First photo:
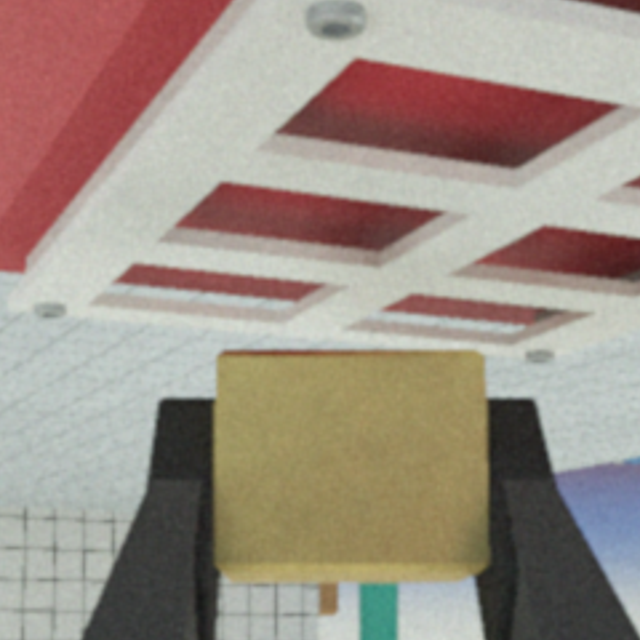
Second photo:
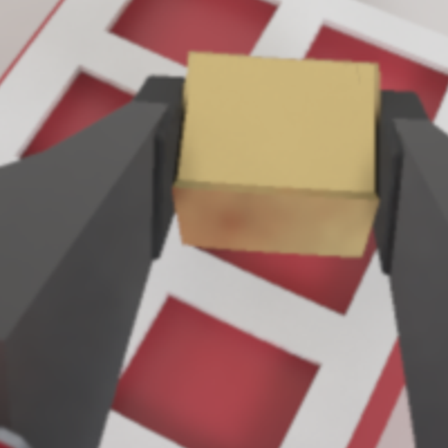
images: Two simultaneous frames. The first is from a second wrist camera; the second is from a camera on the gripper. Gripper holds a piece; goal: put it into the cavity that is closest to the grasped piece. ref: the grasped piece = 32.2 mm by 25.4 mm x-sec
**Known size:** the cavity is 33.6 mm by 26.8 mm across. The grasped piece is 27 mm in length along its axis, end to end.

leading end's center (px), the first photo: [346, 369]
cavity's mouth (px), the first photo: [309, 228]
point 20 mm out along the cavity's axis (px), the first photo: [309, 379]
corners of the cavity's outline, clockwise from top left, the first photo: [155, 242], [221, 180], [472, 214], [380, 268]
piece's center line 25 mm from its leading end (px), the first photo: [347, 563]
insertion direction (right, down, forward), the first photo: [0.00, -0.99, 0.12]
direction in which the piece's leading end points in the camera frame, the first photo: [0.00, -0.99, 0.12]
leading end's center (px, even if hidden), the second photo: [275, 190]
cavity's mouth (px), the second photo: [296, 227]
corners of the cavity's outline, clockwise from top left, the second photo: [252, 143], [396, 206], [345, 317], [192, 247]
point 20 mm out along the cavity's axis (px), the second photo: [301, 186]
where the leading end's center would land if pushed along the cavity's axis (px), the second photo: [272, 228]
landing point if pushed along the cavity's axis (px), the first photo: [346, 227]
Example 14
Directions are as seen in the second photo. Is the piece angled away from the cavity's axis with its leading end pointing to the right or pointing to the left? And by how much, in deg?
0°
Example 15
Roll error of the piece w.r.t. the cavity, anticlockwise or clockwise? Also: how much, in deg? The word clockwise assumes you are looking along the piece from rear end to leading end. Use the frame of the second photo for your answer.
anticlockwise, 22°
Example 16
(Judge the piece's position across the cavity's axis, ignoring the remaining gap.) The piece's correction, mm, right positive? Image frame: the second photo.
4.8 mm
